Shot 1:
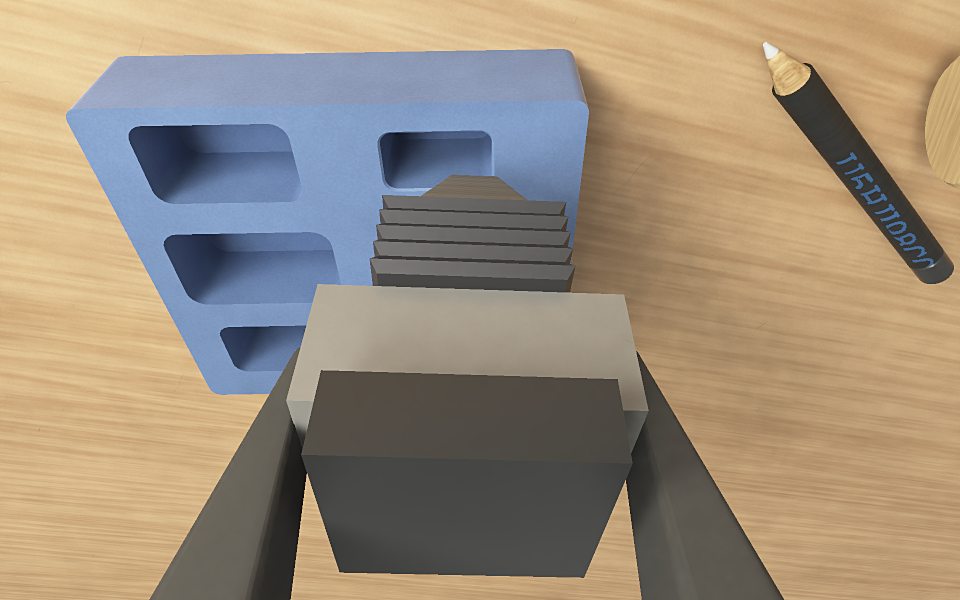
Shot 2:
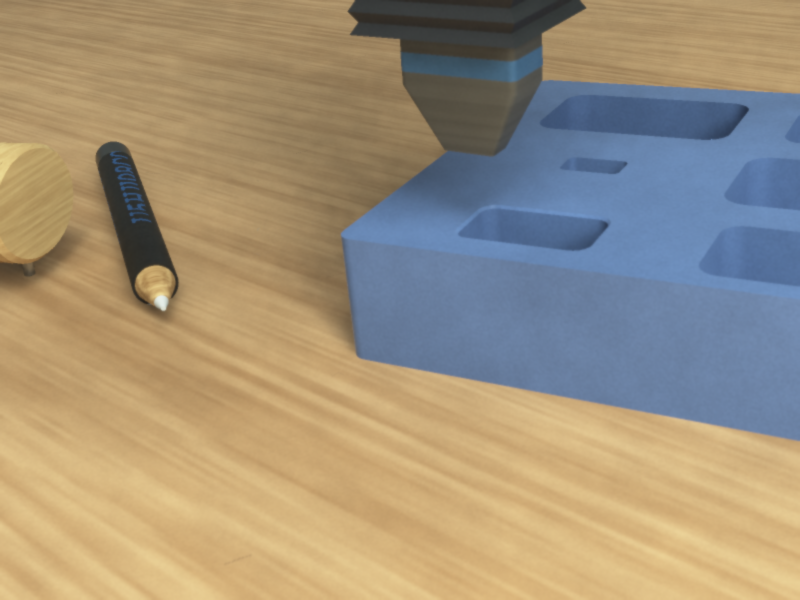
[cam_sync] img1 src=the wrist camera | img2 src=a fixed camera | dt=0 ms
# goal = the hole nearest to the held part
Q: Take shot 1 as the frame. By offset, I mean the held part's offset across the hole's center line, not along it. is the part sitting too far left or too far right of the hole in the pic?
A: too far right
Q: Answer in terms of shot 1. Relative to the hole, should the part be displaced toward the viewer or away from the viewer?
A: Away from the viewer
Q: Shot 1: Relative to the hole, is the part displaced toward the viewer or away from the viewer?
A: Toward the viewer
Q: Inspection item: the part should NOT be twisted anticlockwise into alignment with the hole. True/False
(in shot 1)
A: False
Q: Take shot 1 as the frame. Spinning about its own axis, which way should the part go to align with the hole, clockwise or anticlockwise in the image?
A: It should go anticlockwise.
